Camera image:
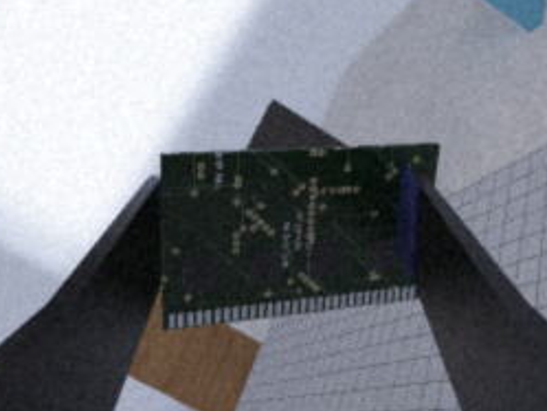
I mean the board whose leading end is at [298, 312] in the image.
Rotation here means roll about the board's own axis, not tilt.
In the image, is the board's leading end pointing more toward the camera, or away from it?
Away
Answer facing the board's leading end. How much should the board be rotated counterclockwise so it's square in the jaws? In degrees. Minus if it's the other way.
+16
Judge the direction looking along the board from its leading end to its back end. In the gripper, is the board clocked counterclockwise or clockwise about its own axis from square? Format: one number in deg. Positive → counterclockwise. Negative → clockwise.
-16
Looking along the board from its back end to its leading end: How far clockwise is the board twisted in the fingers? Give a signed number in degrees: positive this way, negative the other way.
-16
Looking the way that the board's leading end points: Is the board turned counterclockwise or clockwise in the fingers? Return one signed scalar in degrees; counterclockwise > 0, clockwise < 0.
+16
